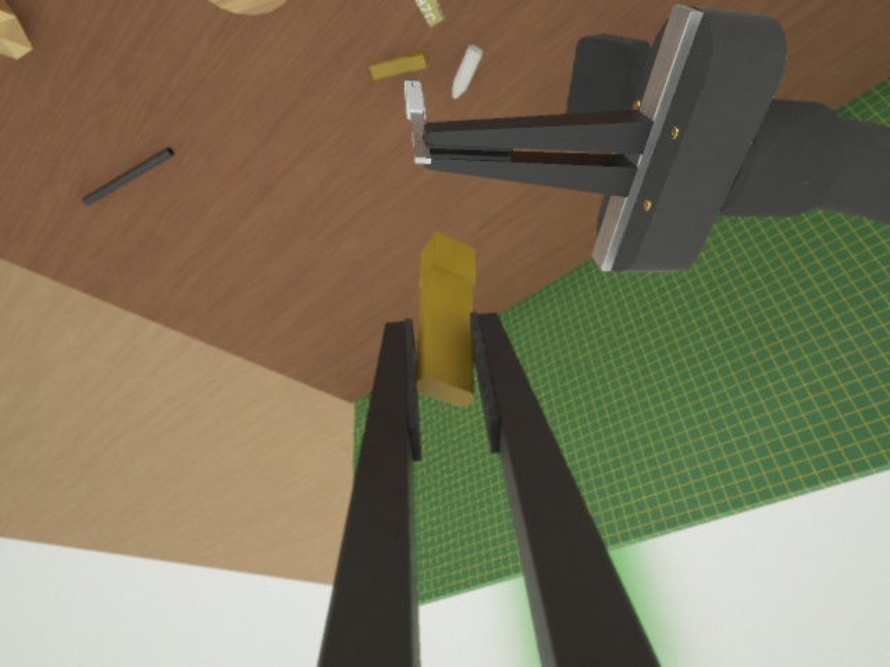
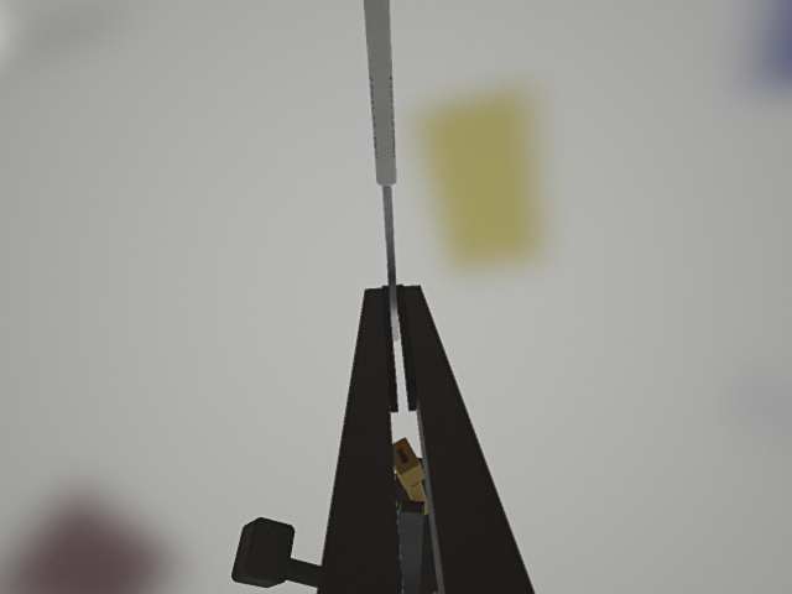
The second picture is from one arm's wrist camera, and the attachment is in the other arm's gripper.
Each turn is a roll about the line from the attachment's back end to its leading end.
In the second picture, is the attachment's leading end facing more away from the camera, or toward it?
Toward
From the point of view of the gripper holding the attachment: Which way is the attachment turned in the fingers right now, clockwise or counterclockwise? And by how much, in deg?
Clockwise, 32 degrees
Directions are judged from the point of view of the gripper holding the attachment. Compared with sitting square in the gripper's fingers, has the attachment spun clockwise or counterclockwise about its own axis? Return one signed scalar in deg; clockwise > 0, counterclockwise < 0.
32
